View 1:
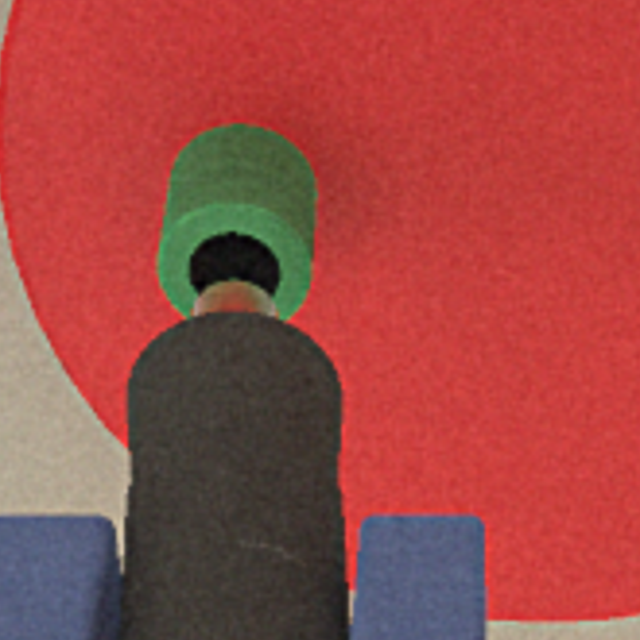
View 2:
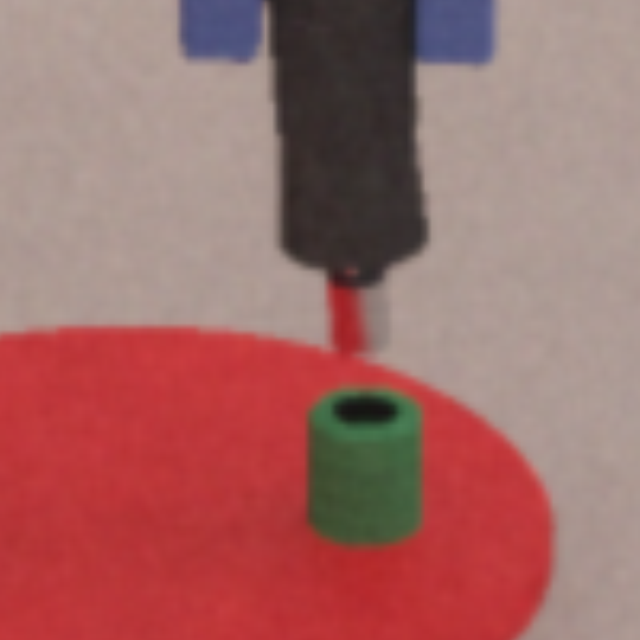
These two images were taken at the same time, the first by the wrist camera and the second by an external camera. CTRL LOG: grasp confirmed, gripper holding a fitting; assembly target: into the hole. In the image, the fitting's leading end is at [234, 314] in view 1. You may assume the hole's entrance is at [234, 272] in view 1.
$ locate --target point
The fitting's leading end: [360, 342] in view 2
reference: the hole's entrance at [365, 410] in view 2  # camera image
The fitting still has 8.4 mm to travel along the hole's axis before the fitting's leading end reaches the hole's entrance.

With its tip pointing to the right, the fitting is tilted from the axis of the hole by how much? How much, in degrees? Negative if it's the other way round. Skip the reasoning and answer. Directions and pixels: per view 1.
-3

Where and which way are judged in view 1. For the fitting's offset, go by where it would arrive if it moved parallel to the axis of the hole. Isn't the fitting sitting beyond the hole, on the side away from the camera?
No

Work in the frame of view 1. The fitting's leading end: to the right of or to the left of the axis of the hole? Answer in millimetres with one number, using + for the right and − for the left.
0

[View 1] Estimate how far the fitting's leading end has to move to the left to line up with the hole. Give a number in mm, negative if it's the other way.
0
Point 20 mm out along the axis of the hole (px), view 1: [218, 420]
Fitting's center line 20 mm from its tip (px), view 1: [235, 471]
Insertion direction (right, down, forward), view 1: [-0.04, -0.64, 0.76]
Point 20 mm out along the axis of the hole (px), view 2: [366, 232]
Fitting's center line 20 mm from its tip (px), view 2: [349, 163]
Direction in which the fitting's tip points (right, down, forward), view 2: [0.06, 0.85, 0.52]
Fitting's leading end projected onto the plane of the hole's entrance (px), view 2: [360, 417]
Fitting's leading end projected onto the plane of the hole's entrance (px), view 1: [241, 255]

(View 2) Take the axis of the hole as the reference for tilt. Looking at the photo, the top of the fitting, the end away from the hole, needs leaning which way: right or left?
right

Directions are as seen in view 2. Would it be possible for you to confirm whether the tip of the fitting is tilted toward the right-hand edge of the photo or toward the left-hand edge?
It is tilted toward the right-hand edge.
